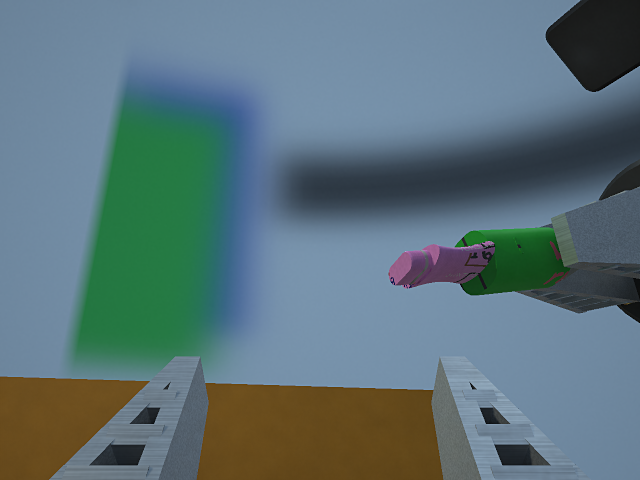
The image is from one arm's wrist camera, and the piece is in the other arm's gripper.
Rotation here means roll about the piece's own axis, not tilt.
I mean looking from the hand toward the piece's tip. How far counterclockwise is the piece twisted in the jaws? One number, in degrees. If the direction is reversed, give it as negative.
-16
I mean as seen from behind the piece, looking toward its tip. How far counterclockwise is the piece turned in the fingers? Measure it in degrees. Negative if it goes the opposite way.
-16
